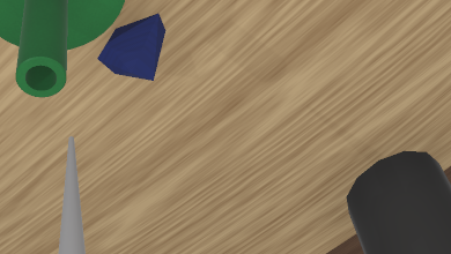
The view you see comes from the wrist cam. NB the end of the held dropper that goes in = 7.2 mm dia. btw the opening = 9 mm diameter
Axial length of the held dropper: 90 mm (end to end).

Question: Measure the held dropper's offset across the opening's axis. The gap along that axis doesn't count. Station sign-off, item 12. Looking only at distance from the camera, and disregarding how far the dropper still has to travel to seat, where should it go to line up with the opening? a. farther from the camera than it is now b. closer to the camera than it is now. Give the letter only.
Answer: b

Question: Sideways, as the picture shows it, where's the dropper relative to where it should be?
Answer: Too far right

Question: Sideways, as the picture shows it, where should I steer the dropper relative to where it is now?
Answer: Further left
